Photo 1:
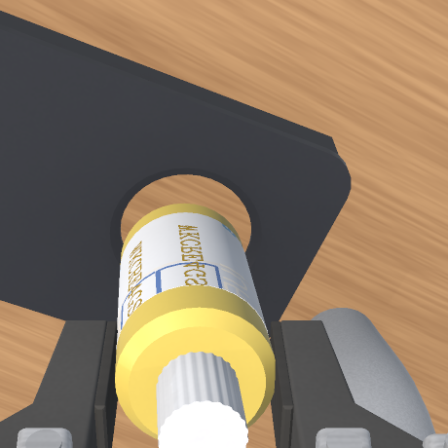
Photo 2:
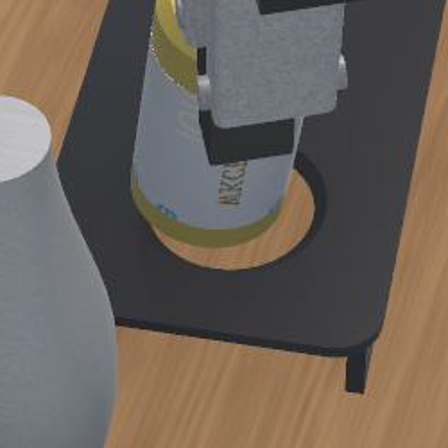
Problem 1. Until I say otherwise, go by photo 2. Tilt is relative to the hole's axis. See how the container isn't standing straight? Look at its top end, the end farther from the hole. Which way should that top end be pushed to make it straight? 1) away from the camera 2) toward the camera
1
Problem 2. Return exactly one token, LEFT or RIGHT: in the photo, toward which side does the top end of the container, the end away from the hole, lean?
RIGHT
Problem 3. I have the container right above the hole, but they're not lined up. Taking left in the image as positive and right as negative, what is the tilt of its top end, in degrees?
-7.6°
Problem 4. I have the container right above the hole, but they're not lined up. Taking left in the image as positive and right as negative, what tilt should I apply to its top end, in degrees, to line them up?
7.6°
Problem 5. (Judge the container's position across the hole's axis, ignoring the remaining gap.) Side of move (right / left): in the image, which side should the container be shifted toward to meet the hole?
Right
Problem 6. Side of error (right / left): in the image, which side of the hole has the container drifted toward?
Left
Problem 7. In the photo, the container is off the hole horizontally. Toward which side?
The left side
